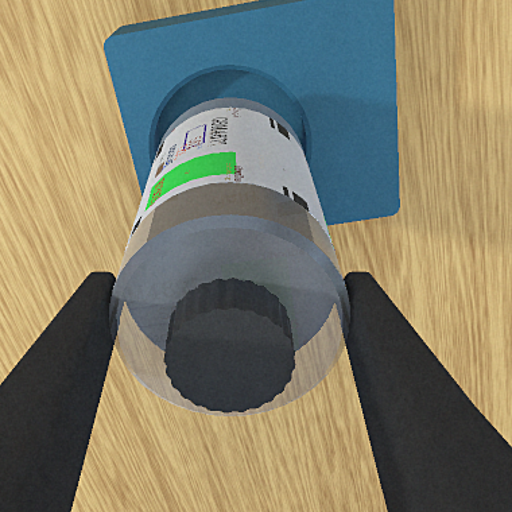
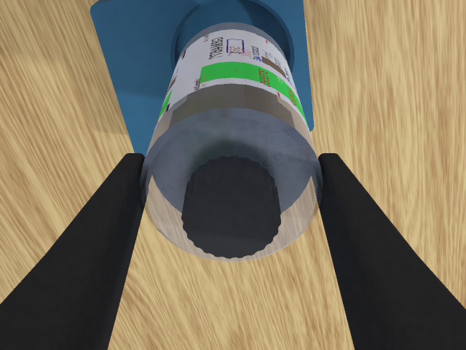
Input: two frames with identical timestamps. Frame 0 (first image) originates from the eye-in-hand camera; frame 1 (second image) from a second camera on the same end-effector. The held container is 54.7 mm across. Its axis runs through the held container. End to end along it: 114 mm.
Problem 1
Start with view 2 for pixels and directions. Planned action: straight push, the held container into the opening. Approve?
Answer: Yes. It's lined up and straight, so push it straight in.
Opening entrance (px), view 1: (230, 150)
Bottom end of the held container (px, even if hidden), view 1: (230, 172)
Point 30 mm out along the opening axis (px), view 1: (230, 176)
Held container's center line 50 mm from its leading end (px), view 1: (230, 231)
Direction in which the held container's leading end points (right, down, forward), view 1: [0.00, -0.52, 0.85]
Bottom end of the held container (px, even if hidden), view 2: (232, 79)
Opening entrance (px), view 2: (232, 59)
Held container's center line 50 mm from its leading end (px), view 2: (231, 122)
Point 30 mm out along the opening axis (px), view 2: (232, 79)
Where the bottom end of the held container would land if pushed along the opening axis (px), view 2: (232, 61)
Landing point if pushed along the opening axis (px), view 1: (230, 148)
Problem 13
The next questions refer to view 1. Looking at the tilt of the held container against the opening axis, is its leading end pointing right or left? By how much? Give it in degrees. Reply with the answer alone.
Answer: 0 degrees
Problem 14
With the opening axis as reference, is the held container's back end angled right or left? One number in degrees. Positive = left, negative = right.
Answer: 0
